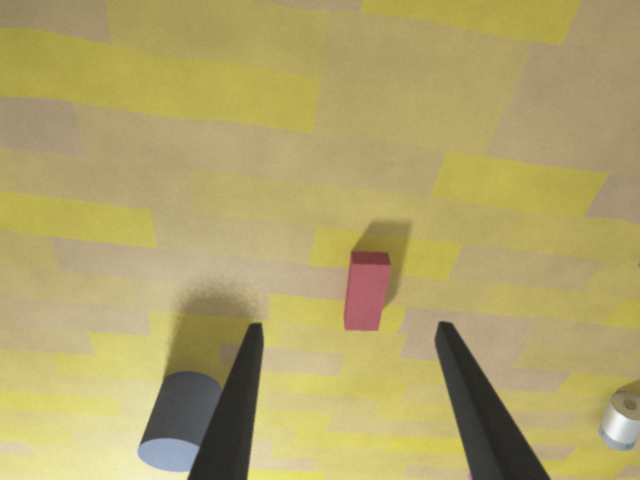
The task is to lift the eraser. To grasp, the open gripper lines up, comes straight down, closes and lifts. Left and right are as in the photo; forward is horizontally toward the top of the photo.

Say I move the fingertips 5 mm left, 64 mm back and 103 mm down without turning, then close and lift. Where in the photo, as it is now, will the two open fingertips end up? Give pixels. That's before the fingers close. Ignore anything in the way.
(282, 273) and (369, 273)

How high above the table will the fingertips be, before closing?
6 mm

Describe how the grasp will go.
A finger hits the eraser on the way in.

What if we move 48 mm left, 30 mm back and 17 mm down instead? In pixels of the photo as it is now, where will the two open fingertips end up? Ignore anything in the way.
(152, 350) and (290, 350)

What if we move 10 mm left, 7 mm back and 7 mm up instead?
(230, 363) and (406, 362)
